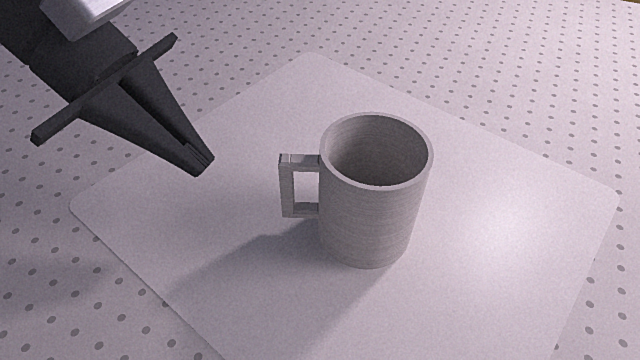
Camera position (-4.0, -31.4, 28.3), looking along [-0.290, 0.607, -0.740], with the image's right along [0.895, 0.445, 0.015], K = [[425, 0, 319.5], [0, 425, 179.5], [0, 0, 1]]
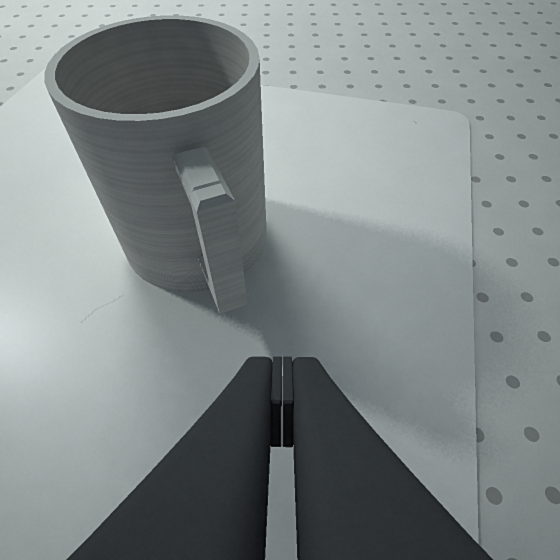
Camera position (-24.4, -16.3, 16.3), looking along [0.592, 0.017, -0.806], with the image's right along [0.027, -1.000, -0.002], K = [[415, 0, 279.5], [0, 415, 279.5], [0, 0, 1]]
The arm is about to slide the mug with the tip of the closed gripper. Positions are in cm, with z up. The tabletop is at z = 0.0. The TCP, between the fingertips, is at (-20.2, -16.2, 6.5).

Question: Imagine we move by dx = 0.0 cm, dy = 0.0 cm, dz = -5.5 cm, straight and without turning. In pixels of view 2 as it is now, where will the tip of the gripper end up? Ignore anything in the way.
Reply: (281, 438)

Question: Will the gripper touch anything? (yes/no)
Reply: no

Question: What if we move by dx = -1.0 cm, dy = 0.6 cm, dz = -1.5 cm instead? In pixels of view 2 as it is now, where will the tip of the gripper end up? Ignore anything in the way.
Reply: (259, 432)

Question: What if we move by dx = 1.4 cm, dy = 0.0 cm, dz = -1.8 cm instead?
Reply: (283, 354)

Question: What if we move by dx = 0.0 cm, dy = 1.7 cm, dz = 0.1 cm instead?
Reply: (214, 370)

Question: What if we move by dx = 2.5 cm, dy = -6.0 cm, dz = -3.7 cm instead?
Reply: (452, 355)

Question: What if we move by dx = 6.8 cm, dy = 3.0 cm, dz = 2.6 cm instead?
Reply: (189, 124)

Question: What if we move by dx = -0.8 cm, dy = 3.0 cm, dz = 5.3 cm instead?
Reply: (63, 267)

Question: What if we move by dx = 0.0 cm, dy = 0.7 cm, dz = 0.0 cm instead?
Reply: (256, 374)
